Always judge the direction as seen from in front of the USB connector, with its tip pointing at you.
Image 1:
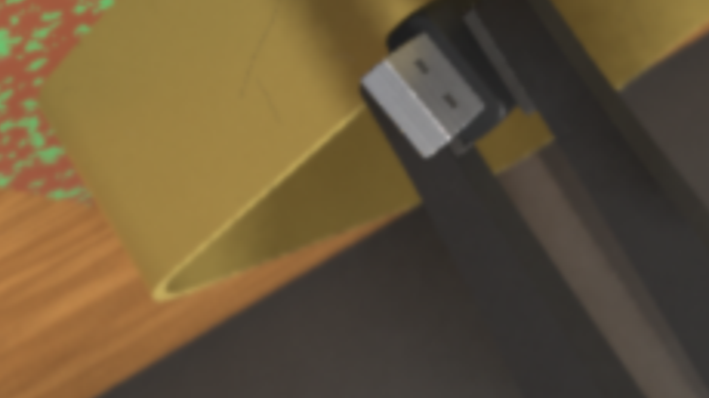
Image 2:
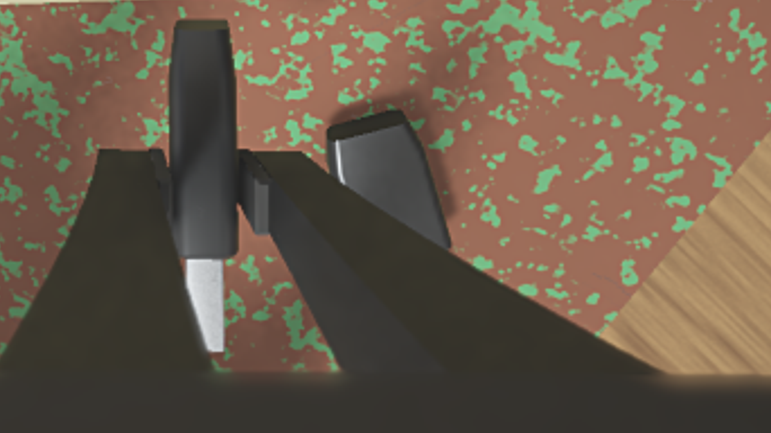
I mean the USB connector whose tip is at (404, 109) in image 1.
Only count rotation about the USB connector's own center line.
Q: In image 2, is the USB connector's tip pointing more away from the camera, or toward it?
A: away
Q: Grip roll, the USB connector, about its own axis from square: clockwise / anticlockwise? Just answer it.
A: anticlockwise
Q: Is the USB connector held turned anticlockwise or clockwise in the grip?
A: anticlockwise
